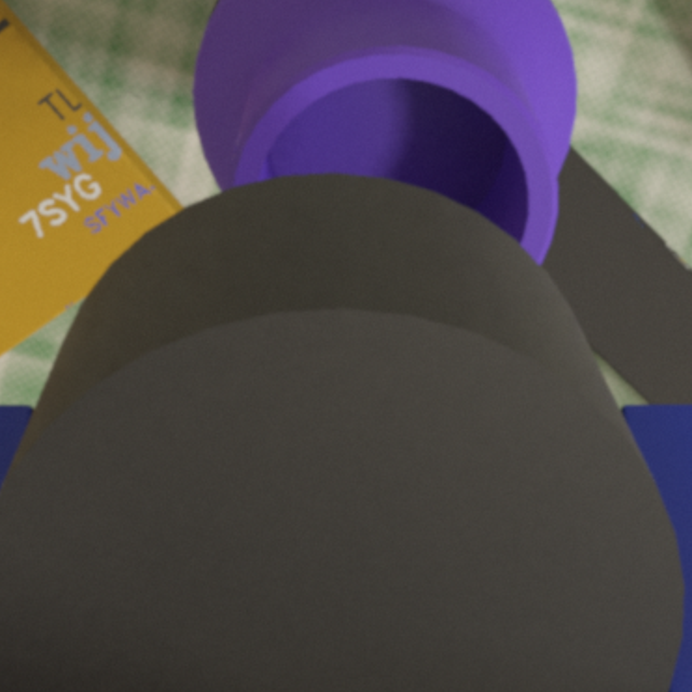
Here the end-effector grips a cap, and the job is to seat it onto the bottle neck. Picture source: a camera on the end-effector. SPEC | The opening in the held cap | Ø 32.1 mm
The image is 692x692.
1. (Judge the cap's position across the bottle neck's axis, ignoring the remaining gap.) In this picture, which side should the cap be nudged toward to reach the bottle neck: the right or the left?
It should be nudged toward the right.
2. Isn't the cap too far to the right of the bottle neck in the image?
No
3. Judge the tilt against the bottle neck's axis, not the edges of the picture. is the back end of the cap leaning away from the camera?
no
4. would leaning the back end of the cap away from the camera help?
yes
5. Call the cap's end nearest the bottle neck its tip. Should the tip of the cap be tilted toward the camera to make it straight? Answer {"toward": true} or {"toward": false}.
{"toward": true}
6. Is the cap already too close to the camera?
No
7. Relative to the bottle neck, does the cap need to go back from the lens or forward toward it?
Forward toward the lens, 3 mm.
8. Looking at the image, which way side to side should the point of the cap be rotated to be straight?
Right
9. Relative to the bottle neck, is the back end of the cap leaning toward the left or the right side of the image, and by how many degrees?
Toward the right side, 2 degrees
